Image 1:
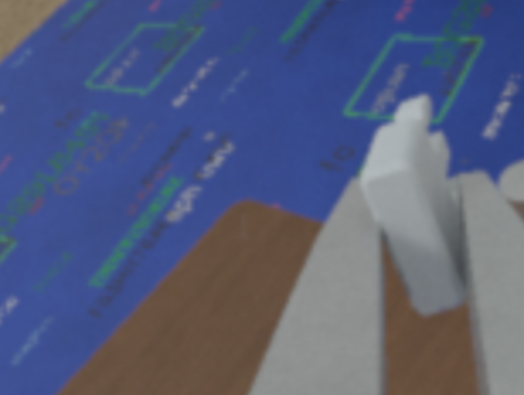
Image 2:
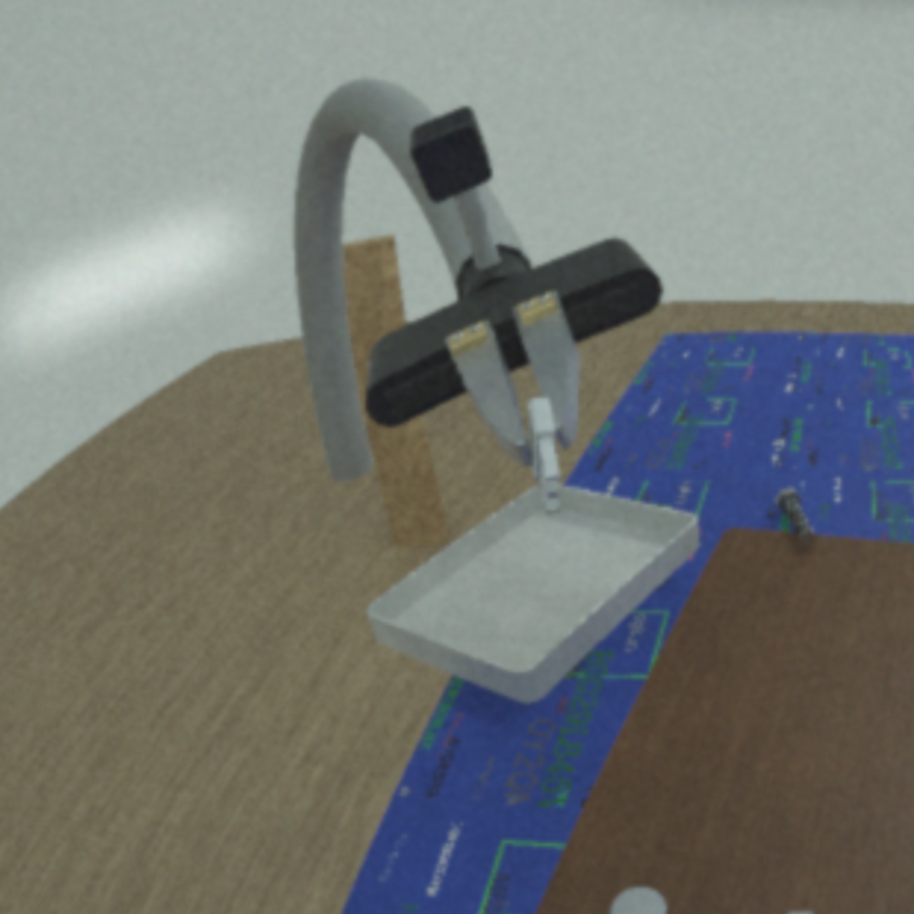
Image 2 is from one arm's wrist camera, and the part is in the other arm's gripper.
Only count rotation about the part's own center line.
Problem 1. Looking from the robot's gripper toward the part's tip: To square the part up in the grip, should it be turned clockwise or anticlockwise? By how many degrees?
18° clockwise
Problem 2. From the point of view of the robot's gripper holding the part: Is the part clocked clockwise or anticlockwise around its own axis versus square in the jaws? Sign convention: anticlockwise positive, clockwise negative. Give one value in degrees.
18
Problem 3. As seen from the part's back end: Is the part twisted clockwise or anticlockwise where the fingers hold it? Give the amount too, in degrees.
18° anticlockwise
